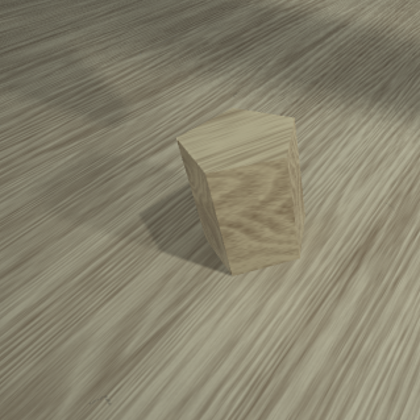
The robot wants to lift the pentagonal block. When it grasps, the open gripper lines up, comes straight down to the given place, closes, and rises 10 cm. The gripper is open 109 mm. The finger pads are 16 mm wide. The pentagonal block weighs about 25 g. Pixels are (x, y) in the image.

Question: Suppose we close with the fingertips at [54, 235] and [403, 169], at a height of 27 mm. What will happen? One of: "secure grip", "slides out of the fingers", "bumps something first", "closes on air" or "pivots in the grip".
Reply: secure grip
